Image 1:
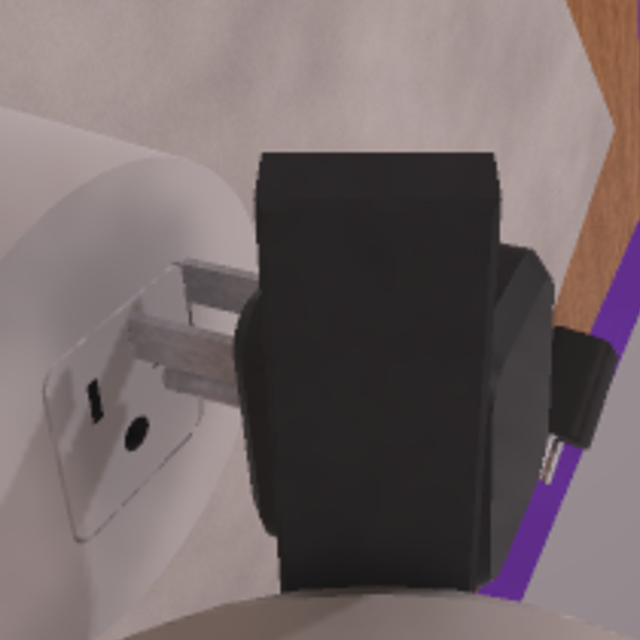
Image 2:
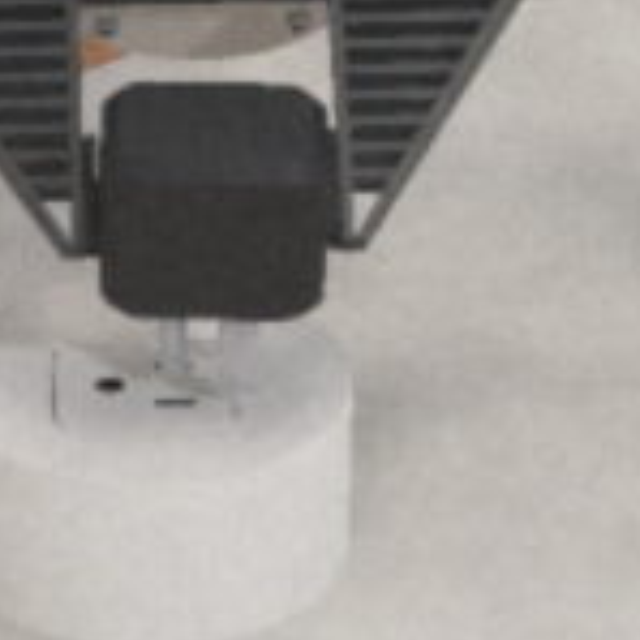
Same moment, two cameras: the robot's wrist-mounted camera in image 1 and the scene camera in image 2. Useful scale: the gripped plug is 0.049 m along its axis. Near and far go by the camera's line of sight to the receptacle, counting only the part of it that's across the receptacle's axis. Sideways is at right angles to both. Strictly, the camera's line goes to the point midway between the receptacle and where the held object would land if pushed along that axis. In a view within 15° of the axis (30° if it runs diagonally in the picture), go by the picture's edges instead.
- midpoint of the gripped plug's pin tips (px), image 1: (163, 337)
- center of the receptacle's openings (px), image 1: (131, 401)
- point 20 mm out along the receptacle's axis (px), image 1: (252, 451)
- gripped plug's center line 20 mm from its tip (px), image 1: (298, 370)
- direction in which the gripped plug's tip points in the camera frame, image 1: [-0.92, -0.17, 0.36]
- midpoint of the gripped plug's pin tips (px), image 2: (206, 370)
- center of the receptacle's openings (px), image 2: (144, 384)
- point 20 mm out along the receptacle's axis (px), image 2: (142, 281)
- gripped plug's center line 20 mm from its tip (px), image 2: (210, 272)
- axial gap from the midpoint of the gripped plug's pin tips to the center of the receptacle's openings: 4.6 mm
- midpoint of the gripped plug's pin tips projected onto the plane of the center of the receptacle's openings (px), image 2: (207, 393)
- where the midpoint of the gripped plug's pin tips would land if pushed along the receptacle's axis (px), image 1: (136, 326)
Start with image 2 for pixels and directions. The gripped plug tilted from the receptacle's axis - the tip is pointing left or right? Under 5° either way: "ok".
ok
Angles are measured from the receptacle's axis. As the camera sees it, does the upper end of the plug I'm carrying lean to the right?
Yes
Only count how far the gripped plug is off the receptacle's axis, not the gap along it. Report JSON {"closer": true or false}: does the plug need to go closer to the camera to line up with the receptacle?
{"closer": false}
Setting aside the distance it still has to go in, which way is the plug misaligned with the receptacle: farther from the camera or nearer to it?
Nearer
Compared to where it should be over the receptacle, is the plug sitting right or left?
right
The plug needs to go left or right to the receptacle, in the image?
Left
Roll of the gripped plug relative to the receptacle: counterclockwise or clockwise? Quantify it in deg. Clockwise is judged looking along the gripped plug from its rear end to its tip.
0°
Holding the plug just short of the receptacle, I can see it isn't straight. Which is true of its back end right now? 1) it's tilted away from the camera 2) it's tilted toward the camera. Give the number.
2
